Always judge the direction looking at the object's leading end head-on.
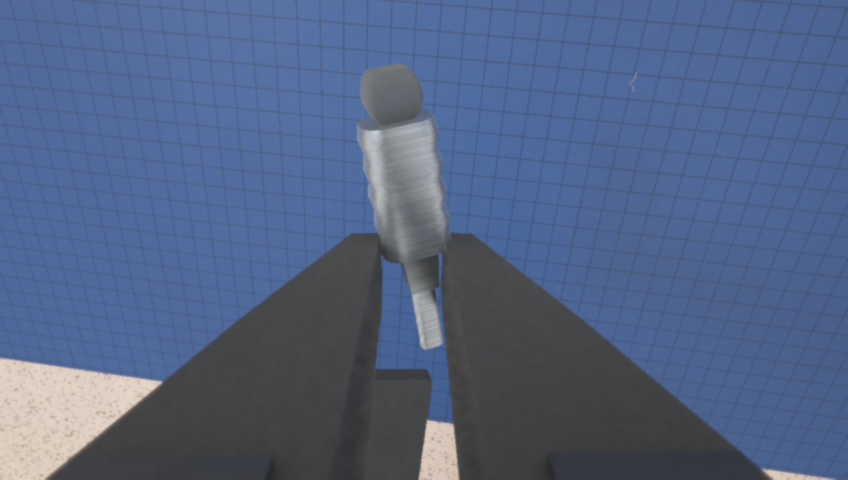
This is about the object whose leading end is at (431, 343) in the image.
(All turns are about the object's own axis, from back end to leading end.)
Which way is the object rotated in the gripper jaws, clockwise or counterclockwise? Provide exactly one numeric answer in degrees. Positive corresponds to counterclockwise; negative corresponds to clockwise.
-16.7
